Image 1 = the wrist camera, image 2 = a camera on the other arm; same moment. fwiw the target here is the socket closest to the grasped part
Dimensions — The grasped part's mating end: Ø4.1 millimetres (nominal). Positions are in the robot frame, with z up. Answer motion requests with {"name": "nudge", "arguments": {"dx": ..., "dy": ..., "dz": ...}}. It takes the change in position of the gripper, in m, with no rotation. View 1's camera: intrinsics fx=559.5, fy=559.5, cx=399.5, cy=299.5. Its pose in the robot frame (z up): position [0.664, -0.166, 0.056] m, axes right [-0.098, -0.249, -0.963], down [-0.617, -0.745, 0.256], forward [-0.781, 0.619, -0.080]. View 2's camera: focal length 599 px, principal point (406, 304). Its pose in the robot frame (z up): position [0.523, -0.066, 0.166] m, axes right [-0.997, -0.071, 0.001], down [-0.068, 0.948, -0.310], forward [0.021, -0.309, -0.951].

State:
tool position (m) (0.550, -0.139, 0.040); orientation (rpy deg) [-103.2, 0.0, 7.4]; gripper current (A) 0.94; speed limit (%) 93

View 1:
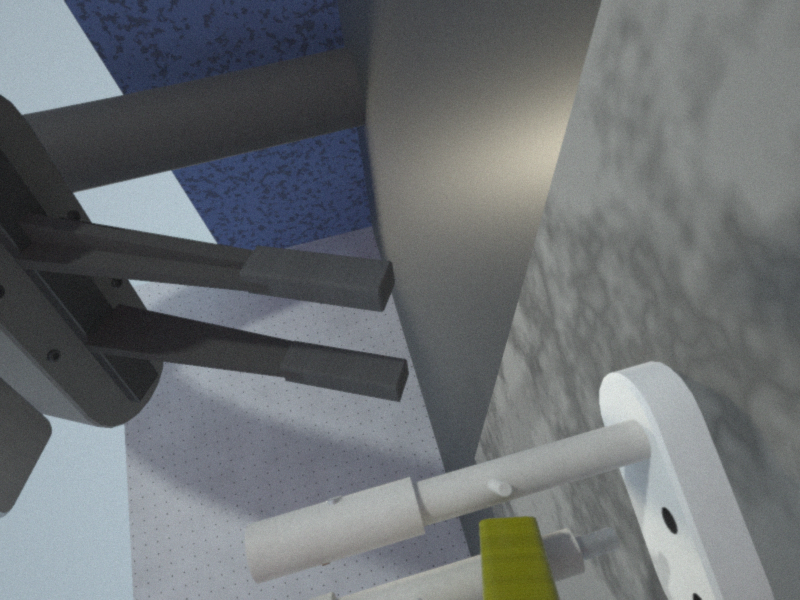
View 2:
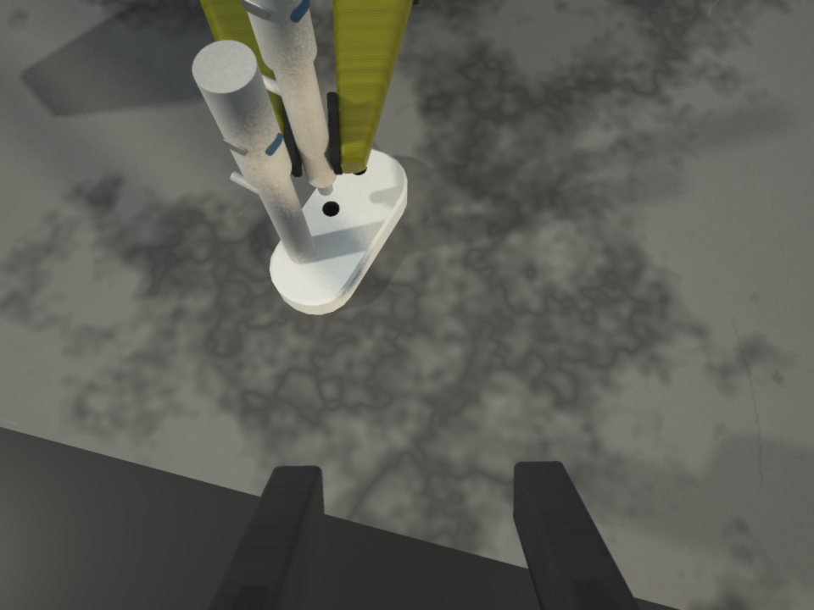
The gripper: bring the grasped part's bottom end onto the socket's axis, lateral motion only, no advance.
{"name": "nudge", "arguments": {"dx": 0.000, "dy": 0.000, "dz": 0.000}}
